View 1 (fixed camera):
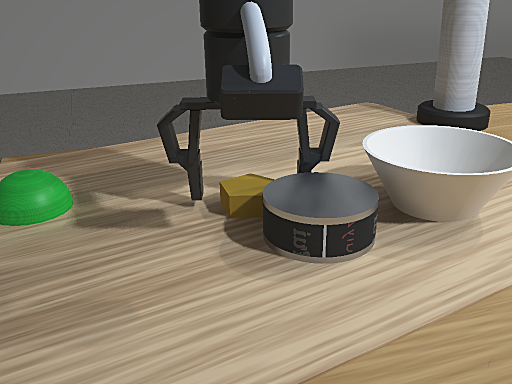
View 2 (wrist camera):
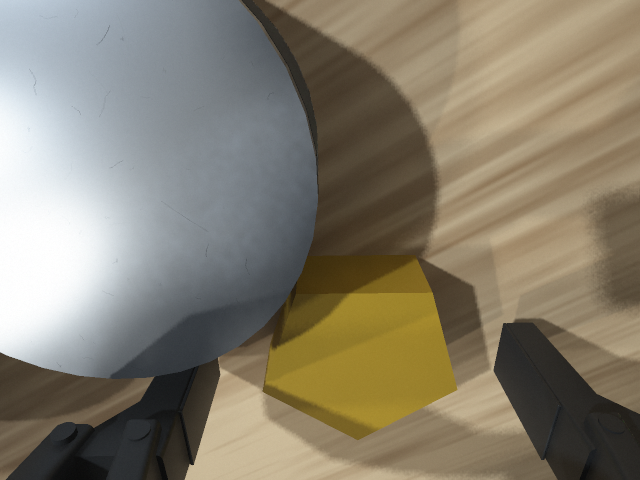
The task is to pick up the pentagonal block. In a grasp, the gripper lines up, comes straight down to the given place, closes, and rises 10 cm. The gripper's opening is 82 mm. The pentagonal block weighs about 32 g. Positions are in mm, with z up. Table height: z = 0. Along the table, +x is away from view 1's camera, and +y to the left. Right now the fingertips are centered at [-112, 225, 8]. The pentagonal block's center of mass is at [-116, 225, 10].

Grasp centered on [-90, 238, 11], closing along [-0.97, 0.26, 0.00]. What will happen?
A finger hits the pentagonal block on the way in.
